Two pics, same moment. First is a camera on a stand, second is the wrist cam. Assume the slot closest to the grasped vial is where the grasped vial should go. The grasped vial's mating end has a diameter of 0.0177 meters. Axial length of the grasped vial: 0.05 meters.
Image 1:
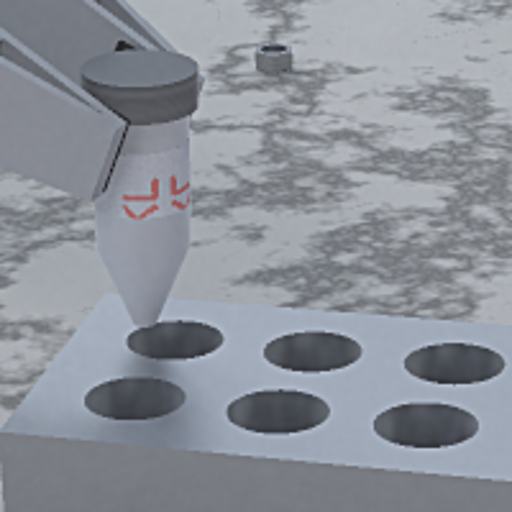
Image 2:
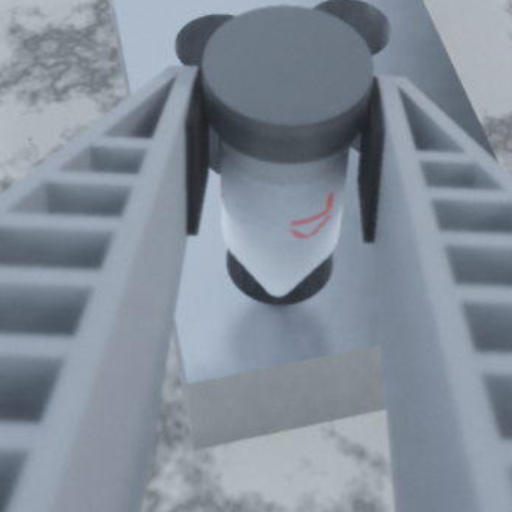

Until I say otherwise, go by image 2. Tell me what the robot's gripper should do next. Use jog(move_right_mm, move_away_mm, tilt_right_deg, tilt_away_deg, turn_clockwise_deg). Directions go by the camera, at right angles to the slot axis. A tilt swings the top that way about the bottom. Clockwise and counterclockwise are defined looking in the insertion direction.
jog(0.0, 6.6, 0, -1, 0)
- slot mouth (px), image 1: [175, 340]
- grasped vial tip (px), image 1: [144, 322]
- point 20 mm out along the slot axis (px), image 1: [171, 240]
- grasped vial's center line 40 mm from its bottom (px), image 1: [140, 120]
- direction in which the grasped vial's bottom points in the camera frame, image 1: [0.03, 0.88, 0.48]
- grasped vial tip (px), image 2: [278, 284]
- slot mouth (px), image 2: [279, 259]
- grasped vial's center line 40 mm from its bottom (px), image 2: [285, 116]
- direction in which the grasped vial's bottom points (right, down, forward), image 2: [-0.06, 0.61, 0.79]
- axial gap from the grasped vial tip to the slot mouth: 2.2 mm
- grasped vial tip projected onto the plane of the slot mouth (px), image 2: [277, 292]
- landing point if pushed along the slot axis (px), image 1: [145, 333]
